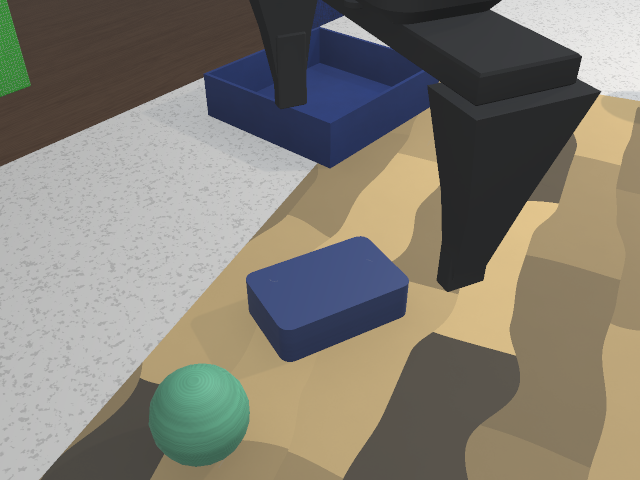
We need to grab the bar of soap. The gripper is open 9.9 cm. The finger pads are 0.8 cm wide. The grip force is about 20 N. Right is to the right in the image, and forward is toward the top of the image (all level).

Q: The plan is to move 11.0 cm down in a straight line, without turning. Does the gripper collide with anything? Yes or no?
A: No
